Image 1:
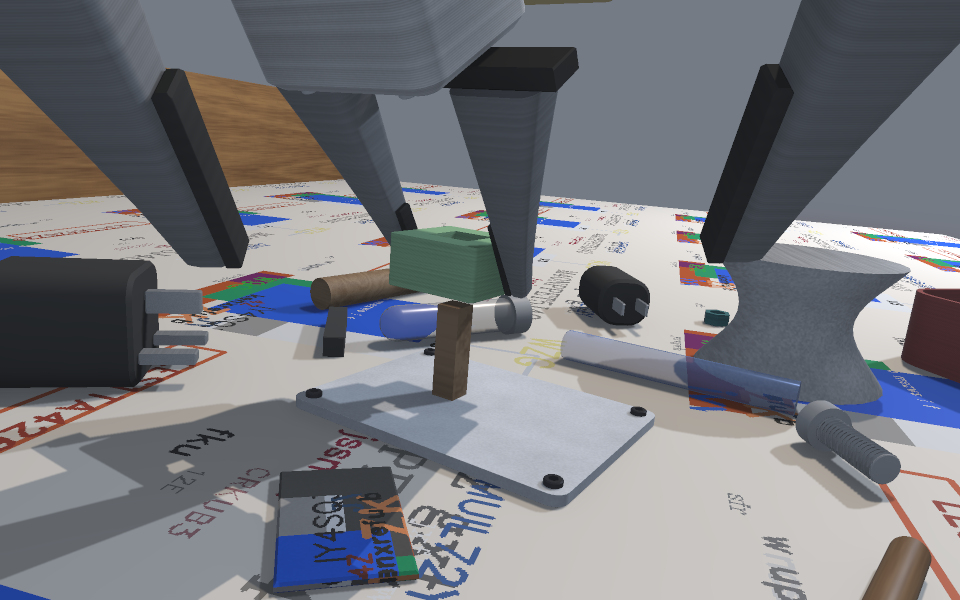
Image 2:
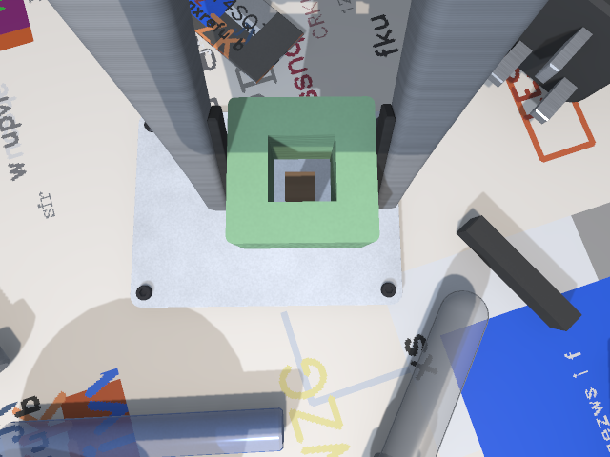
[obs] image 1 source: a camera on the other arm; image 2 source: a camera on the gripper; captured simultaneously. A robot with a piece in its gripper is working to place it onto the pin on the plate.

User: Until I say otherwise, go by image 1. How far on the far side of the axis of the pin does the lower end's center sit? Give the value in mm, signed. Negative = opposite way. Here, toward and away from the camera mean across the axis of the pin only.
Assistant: 1.6
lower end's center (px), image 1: (457, 286)
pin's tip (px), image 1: (455, 304)
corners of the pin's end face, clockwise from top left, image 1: (437, 303), (452, 300), (473, 304), (458, 308)
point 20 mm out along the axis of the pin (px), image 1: (459, 246)
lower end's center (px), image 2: (302, 186)
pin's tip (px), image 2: (300, 186)
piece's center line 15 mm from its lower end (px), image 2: (302, 171)
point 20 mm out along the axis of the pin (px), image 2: (299, 166)
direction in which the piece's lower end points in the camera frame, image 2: [-0.01, 0.13, 0.99]
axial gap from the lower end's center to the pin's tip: 6.0 mm
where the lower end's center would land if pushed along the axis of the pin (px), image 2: (302, 191)
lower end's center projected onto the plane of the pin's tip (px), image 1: (456, 303)
